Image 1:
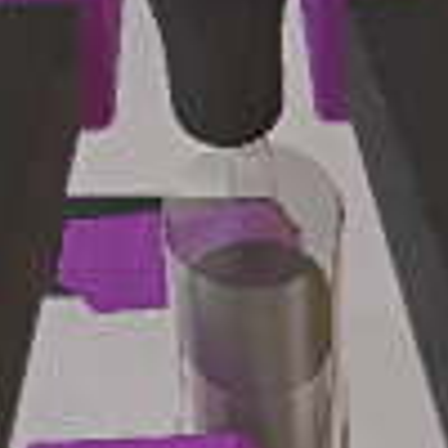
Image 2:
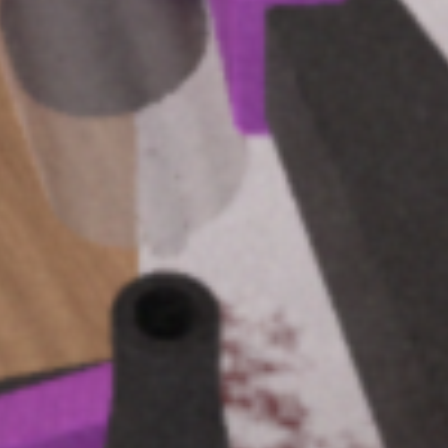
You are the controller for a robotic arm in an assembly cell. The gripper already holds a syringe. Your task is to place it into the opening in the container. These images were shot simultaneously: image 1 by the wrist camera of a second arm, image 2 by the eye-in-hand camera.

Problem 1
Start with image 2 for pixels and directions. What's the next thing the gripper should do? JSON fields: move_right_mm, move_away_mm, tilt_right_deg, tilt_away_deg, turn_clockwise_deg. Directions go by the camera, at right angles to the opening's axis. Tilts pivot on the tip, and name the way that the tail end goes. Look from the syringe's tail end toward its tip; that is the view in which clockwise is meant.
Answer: {"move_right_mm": -0.4, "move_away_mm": -1.9, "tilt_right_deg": 10, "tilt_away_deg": 0, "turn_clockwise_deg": 0}
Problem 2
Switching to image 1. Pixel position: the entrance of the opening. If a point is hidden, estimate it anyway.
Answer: [228, 99]
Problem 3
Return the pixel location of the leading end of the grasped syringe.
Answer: [249, 141]
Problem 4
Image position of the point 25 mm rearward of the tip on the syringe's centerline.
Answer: [254, 276]
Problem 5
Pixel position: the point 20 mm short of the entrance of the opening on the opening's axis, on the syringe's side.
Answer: [236, 188]
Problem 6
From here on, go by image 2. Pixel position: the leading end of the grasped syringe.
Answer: [168, 242]
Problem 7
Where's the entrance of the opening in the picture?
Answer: [165, 313]
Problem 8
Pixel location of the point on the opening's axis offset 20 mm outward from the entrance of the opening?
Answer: [164, 191]
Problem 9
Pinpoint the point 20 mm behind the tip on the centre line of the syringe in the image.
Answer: [131, 115]
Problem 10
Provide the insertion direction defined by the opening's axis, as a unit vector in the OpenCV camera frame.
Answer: [0.04, 0.73, 0.68]
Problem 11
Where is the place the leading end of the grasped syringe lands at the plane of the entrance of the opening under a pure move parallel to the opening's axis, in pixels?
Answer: [169, 299]
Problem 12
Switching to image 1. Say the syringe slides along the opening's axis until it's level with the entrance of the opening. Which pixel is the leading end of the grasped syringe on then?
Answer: [246, 97]
